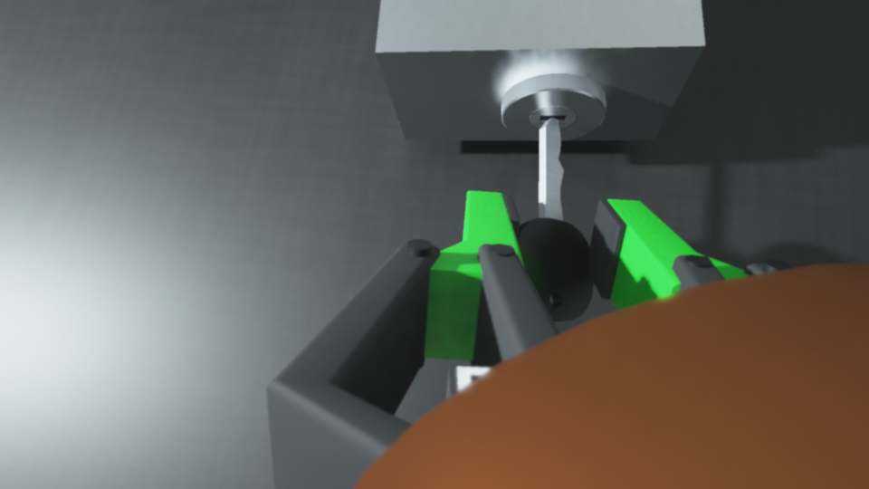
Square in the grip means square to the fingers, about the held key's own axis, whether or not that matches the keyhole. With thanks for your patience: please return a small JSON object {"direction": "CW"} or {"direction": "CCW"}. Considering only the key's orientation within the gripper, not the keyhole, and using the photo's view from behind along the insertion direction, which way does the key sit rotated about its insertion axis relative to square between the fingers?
{"direction": "CW"}

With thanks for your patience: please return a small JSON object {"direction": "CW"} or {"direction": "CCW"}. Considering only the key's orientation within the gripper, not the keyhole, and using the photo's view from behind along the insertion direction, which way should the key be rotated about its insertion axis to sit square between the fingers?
{"direction": "CCW"}

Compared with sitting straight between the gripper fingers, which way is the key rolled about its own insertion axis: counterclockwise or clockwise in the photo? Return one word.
clockwise

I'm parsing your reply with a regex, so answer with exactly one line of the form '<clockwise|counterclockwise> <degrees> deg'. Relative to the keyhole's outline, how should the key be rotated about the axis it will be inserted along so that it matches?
counterclockwise 37 deg

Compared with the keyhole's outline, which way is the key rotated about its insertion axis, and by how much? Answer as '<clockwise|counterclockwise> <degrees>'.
clockwise 37

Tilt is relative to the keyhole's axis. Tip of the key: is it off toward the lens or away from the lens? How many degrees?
Toward the lens, 5°
